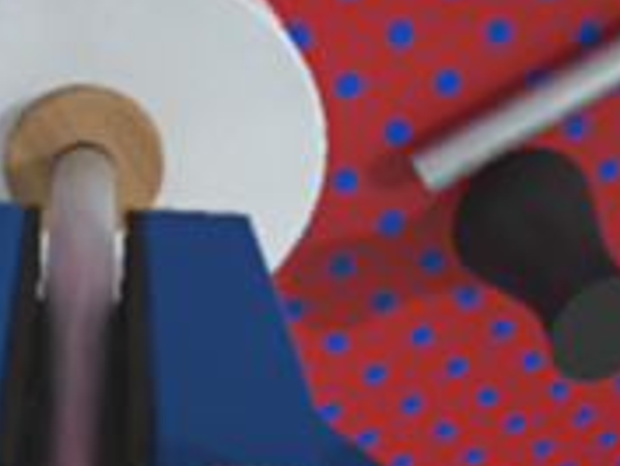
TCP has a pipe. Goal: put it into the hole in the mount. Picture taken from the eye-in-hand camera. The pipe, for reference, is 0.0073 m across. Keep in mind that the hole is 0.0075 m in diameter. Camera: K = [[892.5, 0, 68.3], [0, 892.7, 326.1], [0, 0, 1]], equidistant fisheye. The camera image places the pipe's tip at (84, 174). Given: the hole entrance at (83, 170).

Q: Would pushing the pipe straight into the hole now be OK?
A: Yes. It's lined up and straight, so slide it straight in.
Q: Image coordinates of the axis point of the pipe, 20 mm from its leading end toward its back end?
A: (80, 259)
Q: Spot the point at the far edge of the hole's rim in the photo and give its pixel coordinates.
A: (82, 197)
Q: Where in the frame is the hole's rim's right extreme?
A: (114, 171)
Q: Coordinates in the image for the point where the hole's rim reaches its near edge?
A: (85, 142)
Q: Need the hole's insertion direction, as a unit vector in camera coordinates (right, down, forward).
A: [0.03, -0.58, 0.81]
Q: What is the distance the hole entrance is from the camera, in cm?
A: 10.9 cm
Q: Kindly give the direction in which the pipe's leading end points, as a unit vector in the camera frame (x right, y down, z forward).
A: [0.03, -0.58, 0.81]
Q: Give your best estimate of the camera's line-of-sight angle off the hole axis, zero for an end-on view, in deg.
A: 26
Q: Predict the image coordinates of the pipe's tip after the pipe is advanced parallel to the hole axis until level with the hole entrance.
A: (84, 170)
